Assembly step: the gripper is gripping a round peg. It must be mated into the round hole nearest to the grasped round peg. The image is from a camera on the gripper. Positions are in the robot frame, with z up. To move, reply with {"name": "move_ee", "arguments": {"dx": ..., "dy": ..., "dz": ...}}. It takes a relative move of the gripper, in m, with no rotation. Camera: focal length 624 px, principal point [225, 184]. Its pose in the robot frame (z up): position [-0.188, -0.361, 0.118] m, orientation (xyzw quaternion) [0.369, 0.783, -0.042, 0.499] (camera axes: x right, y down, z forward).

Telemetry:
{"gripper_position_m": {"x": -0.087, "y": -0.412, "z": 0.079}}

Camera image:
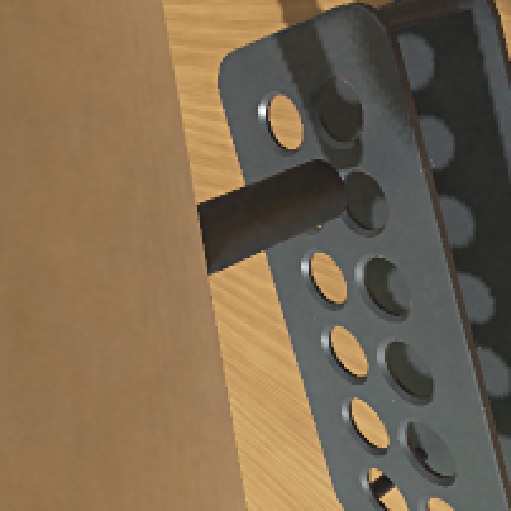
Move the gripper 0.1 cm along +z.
{"name": "move_ee", "arguments": {"dx": 0.000, "dy": 0.000, "dz": 0.001}}
